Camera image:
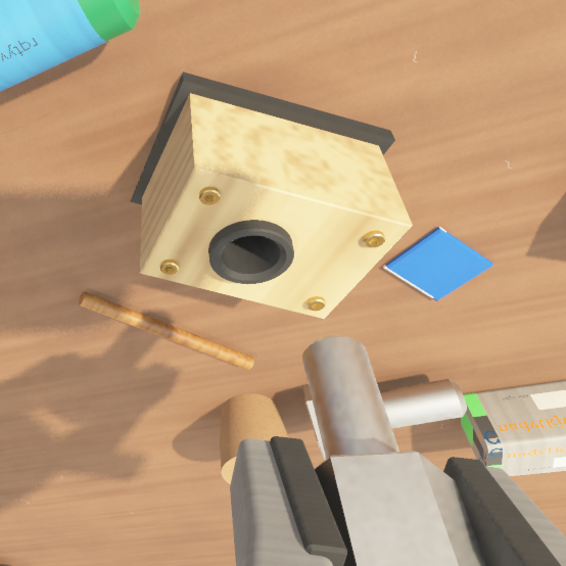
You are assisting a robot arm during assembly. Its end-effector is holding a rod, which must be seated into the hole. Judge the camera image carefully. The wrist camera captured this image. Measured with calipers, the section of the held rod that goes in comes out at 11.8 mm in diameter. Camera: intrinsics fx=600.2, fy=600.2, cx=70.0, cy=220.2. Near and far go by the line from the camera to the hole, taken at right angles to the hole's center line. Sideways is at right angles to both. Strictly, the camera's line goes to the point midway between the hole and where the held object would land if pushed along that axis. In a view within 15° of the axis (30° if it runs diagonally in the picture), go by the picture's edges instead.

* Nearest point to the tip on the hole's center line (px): (262, 332)
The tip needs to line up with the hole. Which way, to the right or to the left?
Left
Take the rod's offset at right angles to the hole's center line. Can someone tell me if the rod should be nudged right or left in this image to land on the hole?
It should be nudged left.
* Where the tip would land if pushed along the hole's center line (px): (313, 272)
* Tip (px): (331, 346)
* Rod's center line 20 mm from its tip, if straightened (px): (354, 443)
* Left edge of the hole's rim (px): (222, 263)
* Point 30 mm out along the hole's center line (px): (268, 378)
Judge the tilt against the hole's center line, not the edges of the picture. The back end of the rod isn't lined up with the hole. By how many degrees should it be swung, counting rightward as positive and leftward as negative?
-2°
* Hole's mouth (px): (251, 258)
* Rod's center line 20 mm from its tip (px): (358, 443)
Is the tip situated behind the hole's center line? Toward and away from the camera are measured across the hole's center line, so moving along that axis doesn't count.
Yes
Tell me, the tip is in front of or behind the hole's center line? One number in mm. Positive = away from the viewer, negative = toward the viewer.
8
